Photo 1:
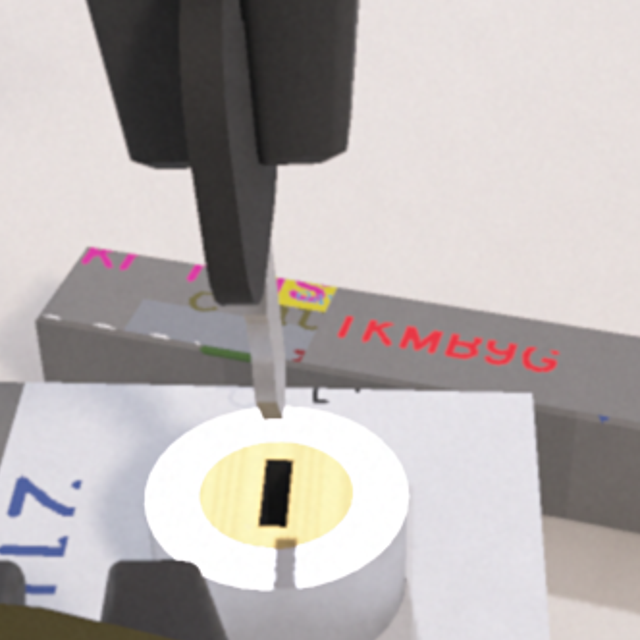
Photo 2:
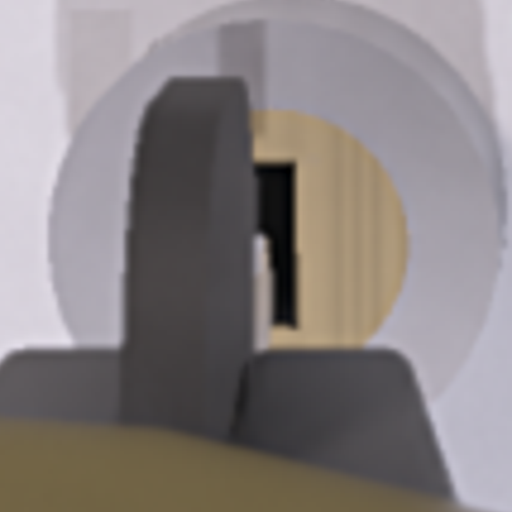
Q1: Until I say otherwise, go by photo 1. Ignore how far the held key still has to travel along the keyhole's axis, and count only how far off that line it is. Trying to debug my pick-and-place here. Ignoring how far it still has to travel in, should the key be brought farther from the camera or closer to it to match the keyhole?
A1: Closer
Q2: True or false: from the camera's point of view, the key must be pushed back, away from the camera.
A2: False
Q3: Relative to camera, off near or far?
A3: Far
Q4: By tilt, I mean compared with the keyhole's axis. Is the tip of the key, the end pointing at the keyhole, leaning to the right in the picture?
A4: Yes
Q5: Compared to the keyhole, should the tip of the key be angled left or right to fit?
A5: Left.
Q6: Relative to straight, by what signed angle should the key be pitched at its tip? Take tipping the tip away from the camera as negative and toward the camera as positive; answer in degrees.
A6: +1.8°
